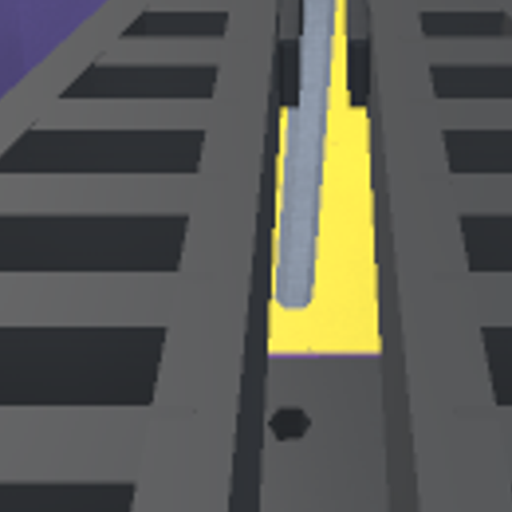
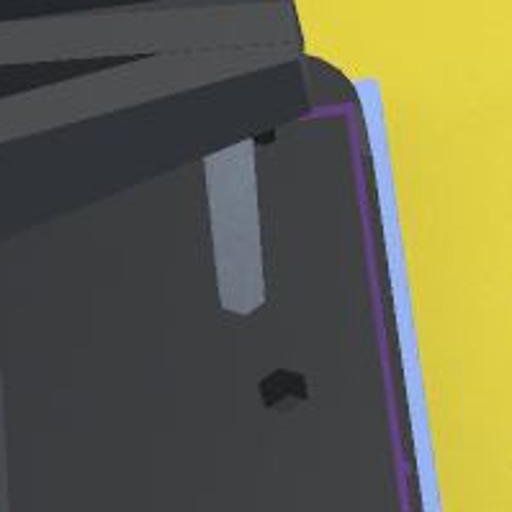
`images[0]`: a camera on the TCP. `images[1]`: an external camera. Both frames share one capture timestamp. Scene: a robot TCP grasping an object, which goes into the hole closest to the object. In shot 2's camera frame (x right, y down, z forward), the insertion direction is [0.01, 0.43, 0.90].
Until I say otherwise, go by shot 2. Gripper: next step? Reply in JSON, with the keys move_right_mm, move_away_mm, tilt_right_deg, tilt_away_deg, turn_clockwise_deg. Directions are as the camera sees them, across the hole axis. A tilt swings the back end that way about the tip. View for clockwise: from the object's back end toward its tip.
{"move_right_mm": 0.9, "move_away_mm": 0.6, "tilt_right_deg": -6, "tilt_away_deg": 6, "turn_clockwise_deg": 5}
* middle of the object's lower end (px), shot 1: [293, 300]
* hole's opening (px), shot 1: [289, 423]
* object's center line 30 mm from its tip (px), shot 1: [313, 35]
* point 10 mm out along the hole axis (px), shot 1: [287, 352]
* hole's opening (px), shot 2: [282, 390]
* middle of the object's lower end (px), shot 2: [241, 295]
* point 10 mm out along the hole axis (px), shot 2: [264, 333]
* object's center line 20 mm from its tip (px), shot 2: [229, 170]
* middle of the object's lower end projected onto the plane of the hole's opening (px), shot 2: [275, 398]
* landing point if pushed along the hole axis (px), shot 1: [296, 429]
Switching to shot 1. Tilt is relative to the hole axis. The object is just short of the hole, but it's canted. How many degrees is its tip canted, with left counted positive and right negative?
+5°
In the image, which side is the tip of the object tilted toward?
Left
